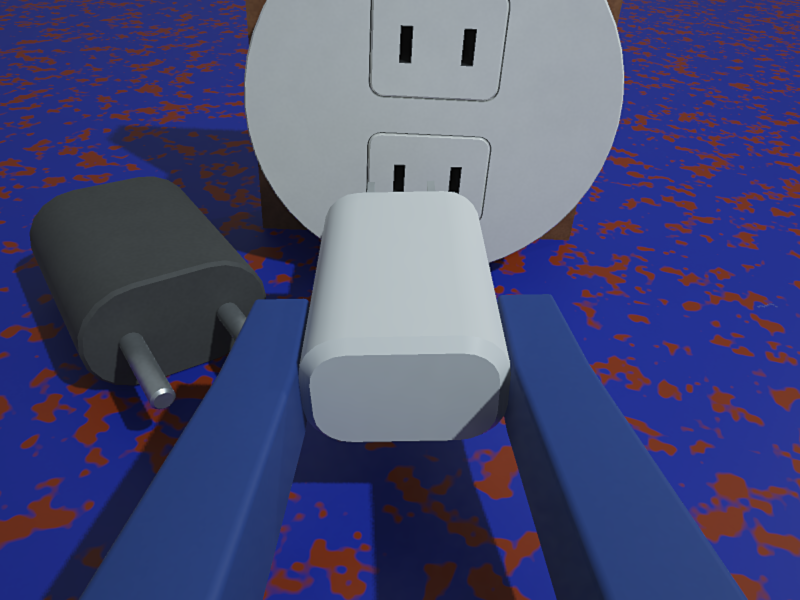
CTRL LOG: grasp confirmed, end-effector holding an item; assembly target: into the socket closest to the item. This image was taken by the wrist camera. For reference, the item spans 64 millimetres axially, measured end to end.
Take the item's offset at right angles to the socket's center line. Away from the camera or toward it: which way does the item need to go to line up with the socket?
away
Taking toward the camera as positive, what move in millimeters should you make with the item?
-0.9 mm
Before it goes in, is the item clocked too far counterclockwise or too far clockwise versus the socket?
counterclockwise
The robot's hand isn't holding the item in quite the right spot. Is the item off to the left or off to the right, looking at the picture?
It's off to the left.
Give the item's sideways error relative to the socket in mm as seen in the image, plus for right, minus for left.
-5.8 mm
